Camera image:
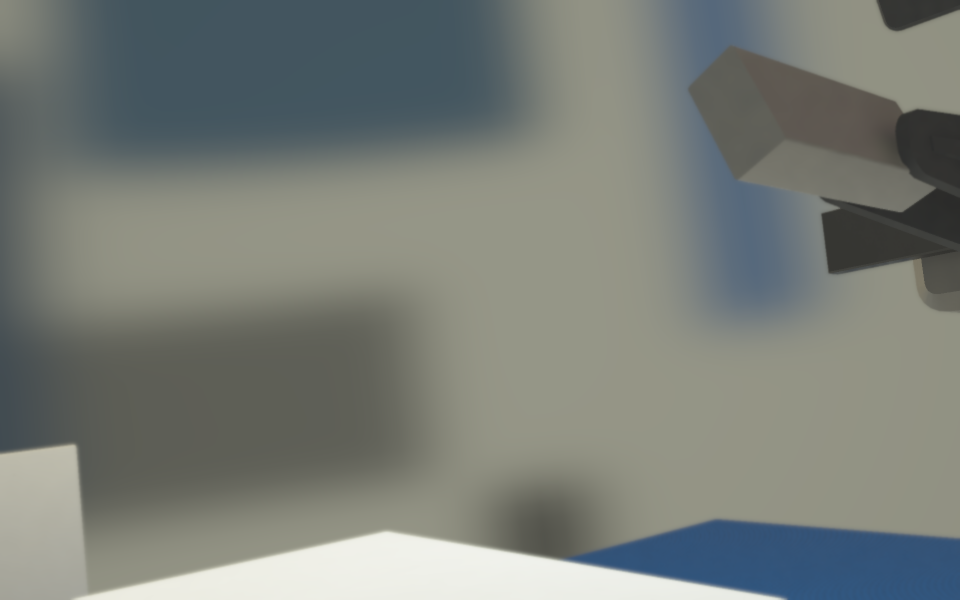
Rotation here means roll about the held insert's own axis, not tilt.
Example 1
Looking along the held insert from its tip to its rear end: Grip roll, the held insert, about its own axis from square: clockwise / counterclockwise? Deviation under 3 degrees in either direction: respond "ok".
Counterclockwise
